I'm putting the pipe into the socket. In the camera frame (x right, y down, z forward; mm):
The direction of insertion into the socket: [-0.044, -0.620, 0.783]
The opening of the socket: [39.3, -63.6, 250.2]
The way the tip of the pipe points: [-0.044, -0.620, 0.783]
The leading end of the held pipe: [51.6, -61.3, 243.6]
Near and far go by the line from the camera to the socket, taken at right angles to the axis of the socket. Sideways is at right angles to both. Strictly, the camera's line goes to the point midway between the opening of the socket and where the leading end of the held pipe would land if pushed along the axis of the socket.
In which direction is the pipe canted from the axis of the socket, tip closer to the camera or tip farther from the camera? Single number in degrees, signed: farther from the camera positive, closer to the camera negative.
0
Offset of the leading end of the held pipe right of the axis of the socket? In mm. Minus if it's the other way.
+11.7
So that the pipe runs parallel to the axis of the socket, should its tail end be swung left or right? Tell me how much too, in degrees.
0°
